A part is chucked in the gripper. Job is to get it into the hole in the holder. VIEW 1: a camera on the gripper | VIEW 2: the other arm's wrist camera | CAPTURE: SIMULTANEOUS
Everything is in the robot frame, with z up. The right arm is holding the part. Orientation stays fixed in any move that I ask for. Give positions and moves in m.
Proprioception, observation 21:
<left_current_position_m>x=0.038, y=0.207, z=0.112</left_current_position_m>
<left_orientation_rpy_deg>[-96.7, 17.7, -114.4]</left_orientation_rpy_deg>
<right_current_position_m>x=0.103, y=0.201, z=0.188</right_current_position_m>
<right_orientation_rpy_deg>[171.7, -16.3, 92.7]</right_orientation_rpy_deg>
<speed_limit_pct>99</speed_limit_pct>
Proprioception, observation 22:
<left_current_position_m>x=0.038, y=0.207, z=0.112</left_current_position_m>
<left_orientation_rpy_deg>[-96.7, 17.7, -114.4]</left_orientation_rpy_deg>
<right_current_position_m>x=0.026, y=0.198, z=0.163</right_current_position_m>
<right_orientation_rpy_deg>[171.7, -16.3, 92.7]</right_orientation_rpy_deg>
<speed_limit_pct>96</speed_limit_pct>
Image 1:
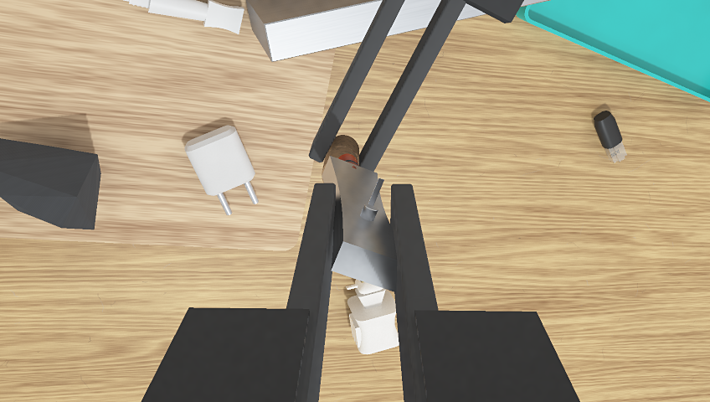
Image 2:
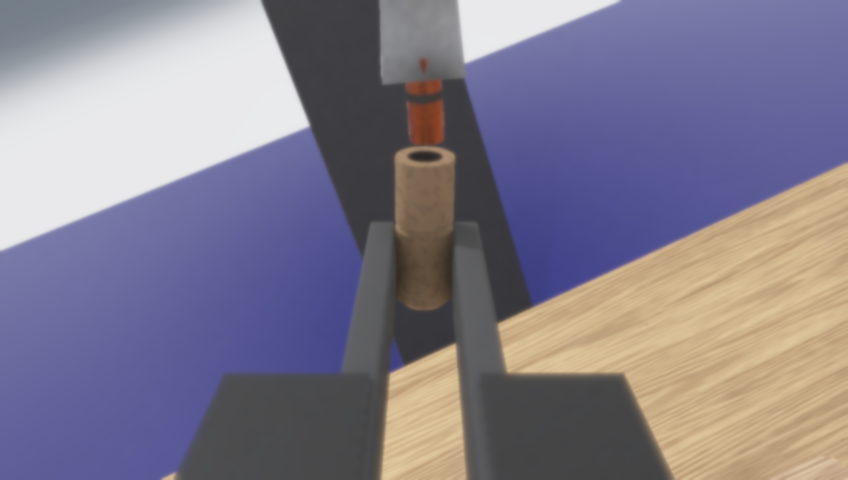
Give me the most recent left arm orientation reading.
[-96.7, 17.7, -114.4]
